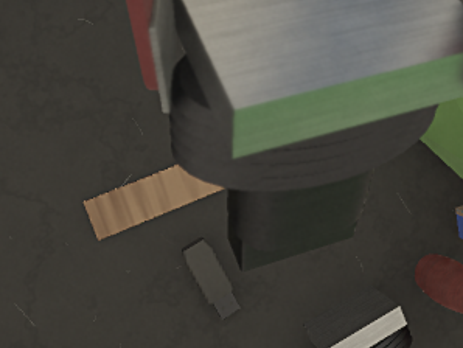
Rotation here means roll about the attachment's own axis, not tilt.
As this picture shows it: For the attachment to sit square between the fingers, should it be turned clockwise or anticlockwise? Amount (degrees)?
clockwise, 20.7°
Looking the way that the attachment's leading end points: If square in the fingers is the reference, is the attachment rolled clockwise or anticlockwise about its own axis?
anticlockwise
